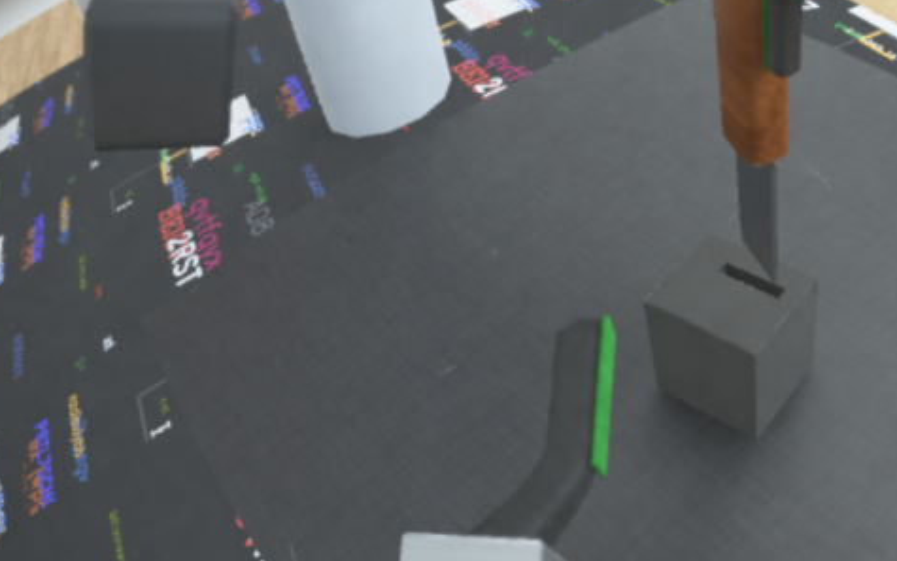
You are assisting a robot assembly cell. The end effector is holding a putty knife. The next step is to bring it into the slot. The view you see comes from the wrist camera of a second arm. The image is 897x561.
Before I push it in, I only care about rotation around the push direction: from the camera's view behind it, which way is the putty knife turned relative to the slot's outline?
Clockwise
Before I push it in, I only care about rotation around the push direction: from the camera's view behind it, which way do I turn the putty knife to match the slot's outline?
Counterclockwise
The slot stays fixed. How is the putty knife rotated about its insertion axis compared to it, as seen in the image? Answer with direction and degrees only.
clockwise 30 degrees
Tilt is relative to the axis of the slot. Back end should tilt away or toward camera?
away
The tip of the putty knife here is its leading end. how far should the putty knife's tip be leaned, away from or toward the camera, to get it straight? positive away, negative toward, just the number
-3°
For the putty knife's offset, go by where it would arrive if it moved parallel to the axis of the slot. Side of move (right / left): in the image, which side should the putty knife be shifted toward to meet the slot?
Left
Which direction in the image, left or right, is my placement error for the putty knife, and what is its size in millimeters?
Right, 3 mm
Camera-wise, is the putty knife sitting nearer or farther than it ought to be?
nearer
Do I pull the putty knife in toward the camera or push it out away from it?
Push it out away from the camera, 12 mm.
